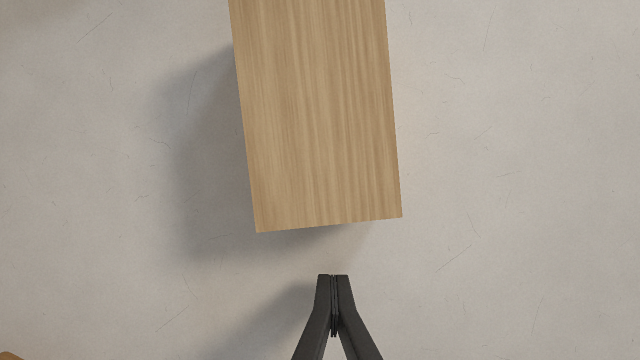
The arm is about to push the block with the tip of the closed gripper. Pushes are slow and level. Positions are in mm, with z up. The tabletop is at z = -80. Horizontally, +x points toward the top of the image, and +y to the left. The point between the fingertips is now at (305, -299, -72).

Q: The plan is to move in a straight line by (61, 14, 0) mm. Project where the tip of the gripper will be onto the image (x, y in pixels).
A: (304, 162)

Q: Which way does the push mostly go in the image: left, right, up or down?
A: up

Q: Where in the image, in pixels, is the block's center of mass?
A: (317, 117)

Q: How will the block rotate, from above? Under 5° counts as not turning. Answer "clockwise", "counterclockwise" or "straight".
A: clockwise
